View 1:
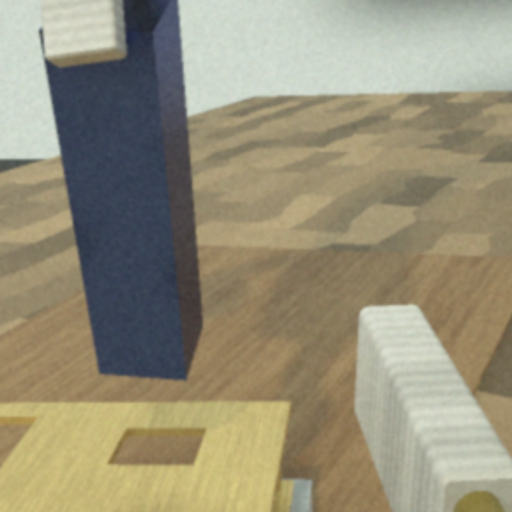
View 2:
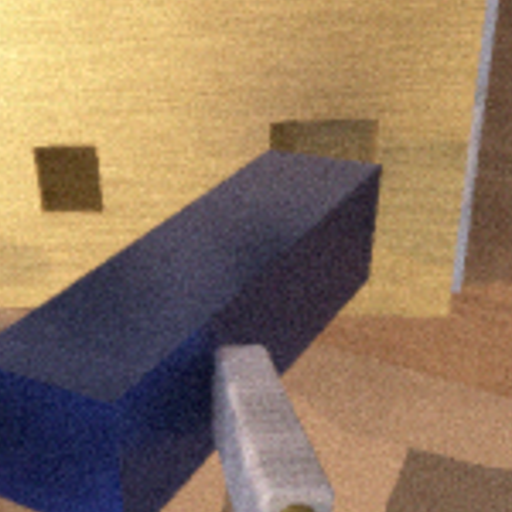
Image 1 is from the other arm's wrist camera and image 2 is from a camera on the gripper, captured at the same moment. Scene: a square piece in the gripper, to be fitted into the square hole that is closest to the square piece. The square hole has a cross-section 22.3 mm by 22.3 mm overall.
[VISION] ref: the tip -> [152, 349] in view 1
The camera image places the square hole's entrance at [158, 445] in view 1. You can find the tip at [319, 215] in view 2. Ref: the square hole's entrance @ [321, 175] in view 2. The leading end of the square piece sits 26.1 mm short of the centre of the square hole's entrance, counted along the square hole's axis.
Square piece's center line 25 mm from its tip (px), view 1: [142, 265]
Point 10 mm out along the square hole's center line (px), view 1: [155, 410]
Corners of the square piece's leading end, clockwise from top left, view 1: [121, 320], [203, 325], [186, 381], [99, 374]
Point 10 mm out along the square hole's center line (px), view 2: [318, 188]
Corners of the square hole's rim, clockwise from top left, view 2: [269, 122], [379, 118], [371, 226], [269, 226]
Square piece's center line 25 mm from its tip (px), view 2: [260, 266]
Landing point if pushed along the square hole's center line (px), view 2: [328, 177]
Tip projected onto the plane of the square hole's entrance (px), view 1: [161, 443]
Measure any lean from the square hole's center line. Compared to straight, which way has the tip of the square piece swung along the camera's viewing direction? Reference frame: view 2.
Toward the camera
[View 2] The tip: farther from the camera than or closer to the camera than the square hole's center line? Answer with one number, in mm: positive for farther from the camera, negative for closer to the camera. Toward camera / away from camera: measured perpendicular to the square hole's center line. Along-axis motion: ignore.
0
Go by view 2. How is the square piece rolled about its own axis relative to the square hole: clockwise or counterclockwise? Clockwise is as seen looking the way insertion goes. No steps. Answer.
Clockwise
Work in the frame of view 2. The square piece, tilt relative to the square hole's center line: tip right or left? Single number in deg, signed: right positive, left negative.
18
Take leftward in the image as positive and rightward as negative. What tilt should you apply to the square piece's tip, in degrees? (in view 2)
18°
